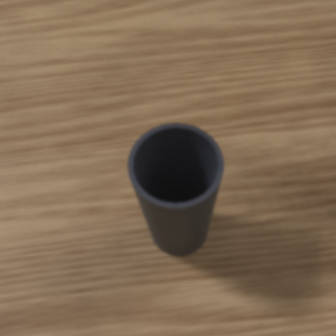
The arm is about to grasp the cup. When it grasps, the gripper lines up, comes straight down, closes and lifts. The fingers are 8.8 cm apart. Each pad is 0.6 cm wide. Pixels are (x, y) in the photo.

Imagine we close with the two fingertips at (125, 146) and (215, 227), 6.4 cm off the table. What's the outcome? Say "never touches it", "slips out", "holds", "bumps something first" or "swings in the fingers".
holds
